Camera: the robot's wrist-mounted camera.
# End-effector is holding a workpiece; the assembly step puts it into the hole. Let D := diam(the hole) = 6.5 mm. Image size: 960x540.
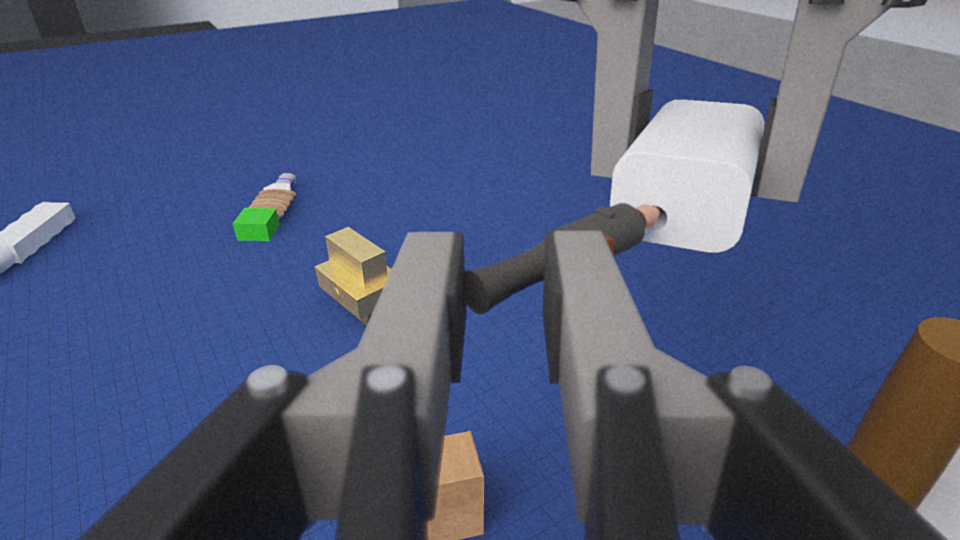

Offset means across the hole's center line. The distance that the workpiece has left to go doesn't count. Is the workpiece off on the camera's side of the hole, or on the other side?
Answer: the camera's side
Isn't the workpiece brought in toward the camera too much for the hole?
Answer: Yes
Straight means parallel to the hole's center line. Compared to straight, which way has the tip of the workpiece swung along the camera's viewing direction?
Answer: Toward the camera
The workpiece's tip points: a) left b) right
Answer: b
